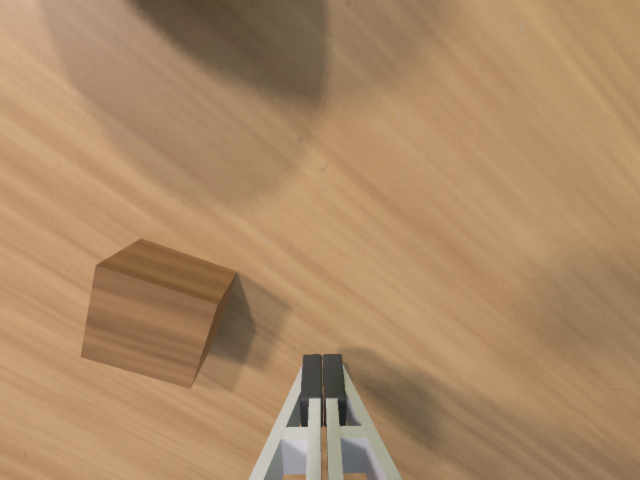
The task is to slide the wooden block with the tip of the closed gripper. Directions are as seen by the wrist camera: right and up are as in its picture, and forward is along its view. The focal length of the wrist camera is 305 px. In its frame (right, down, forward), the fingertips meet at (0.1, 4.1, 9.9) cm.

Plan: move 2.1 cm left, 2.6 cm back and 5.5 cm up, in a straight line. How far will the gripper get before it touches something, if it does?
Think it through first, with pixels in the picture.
Path of the gripper's tip: (322, 366) to (236, 182)
Height above the table: 1.3 cm to 1.9 cm
Nothing is in the way.
Answer: All the way

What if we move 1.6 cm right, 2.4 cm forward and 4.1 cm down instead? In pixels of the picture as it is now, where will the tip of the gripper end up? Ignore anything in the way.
(360, 443)

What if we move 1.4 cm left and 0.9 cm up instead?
(280, 339)

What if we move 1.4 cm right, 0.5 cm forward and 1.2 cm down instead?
(362, 394)

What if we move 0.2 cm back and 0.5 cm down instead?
(322, 385)
